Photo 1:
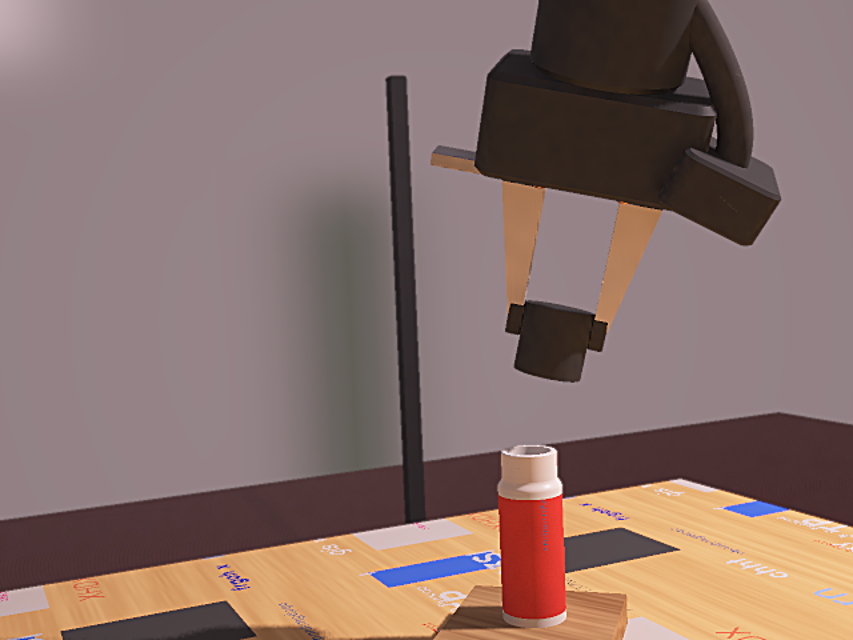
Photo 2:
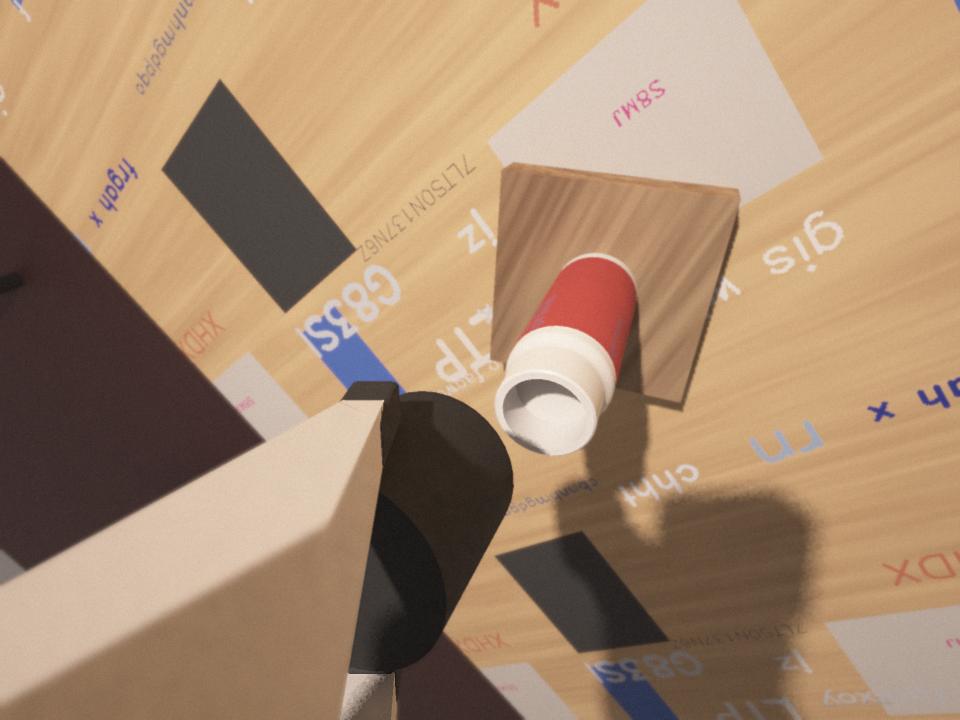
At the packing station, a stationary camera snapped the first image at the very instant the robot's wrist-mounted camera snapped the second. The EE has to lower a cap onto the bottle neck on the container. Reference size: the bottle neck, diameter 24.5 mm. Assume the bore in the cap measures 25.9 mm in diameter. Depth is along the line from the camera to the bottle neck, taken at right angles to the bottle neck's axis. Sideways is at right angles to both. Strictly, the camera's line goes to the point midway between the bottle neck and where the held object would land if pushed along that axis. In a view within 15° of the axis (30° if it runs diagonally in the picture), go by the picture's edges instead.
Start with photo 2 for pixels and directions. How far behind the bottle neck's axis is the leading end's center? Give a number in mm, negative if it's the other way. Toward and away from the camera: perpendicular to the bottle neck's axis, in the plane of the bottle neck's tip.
-2.5
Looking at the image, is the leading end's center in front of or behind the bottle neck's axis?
in front
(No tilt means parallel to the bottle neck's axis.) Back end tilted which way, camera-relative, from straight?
Toward the camera.
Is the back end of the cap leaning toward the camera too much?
Yes
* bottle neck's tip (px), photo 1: (528, 450)
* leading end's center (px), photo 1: (546, 373)
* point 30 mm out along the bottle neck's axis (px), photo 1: (526, 383)
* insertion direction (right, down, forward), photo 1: [0.04, 1.00, 0.07]
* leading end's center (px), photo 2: (434, 469)
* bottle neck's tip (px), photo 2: (543, 415)
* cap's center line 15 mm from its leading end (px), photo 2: (395, 512)
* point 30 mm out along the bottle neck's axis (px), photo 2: (505, 506)
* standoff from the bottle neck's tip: 32.6 mm
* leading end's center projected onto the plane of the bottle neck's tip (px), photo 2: (490, 378)
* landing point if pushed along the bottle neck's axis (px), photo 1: (549, 444)
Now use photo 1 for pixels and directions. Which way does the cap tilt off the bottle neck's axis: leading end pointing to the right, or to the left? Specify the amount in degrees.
left, 13°
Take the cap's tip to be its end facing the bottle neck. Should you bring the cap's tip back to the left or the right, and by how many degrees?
The right, 13°
